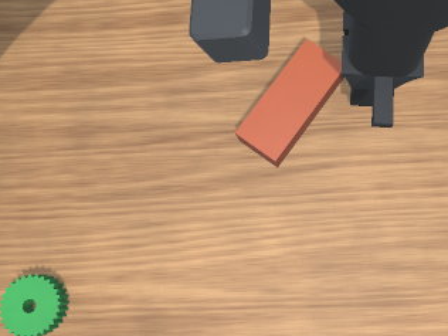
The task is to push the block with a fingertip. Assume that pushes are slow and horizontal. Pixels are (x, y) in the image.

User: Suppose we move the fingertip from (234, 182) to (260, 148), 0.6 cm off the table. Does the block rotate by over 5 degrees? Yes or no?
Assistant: No
